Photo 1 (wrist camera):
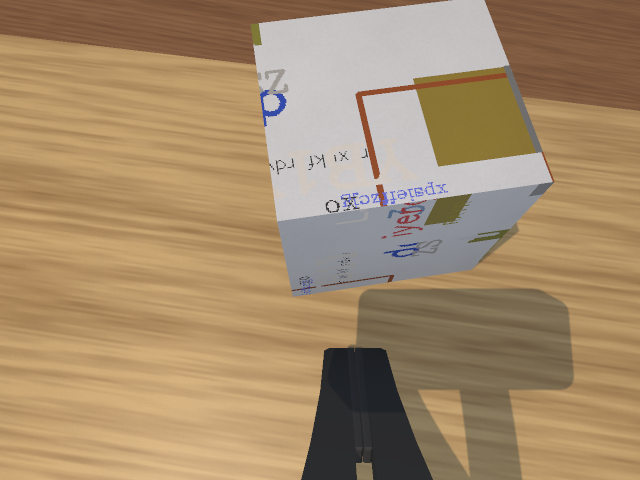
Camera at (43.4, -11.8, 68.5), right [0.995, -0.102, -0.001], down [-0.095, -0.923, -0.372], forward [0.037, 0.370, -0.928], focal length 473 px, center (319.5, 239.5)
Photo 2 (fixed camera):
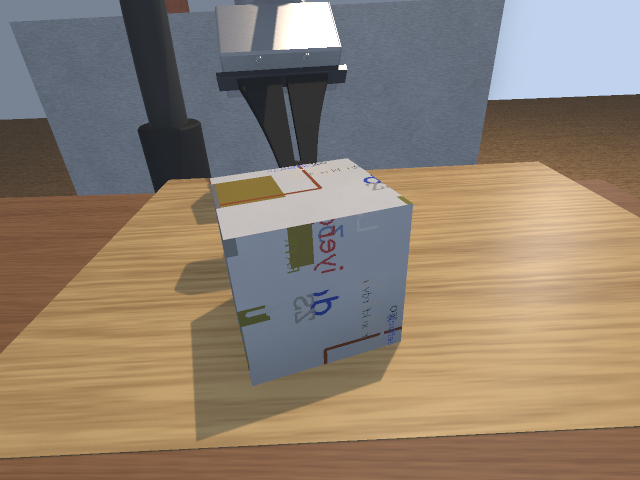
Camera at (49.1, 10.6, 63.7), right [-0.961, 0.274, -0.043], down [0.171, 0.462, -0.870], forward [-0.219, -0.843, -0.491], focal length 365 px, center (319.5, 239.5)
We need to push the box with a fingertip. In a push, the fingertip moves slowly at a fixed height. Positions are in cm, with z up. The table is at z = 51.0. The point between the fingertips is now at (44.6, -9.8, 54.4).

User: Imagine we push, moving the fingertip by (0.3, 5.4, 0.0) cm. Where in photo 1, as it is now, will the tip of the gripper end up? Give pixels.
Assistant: (341, 190)

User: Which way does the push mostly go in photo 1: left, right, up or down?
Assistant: up

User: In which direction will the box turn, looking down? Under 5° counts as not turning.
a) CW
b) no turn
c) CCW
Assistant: a

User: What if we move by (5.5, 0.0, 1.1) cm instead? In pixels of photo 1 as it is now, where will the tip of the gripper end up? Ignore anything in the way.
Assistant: (556, 326)

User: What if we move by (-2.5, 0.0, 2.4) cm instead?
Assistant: (260, 349)

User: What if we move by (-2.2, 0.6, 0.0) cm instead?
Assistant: (276, 340)

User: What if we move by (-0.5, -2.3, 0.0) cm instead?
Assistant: (347, 438)
